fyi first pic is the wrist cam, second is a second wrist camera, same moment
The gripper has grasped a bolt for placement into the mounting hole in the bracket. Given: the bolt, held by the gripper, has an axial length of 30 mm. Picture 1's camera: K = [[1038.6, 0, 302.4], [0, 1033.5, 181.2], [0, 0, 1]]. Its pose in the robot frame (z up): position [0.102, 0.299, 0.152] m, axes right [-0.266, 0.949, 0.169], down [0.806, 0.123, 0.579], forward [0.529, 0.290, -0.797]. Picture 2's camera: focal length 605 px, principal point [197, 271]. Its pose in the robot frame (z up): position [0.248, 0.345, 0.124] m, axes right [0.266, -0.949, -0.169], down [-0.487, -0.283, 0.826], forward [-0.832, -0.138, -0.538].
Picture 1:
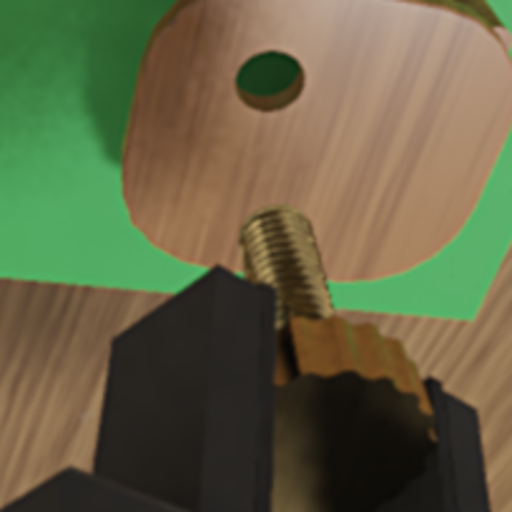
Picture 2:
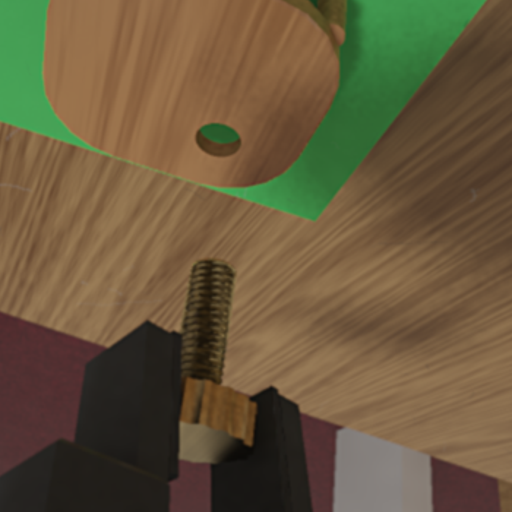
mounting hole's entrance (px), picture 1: [270, 81]
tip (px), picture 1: [275, 233]
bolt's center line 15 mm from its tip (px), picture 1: [295, 332]
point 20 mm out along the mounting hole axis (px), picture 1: [295, 171]
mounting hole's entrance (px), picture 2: [218, 140]
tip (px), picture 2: [213, 269]
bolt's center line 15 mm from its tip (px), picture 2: [201, 350]
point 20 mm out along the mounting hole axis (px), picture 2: [201, 220]
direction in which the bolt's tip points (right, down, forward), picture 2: [0.15, -0.84, 0.52]
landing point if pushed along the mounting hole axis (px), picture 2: [237, 141]
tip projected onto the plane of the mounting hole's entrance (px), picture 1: [240, 86]
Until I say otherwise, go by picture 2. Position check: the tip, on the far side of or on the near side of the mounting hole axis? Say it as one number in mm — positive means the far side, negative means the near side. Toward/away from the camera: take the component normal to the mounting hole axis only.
-0.7
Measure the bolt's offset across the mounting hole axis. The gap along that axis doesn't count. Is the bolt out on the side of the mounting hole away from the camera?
No
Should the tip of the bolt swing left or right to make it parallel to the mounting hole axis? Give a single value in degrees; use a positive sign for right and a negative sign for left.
+1
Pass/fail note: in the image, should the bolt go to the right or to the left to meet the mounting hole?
To the left
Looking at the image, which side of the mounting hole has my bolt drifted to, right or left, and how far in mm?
Right, 3.8 mm
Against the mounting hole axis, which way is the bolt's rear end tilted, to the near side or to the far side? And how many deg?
1° to the far side
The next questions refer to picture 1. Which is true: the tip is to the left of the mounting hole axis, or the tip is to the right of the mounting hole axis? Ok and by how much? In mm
3.8 mm left
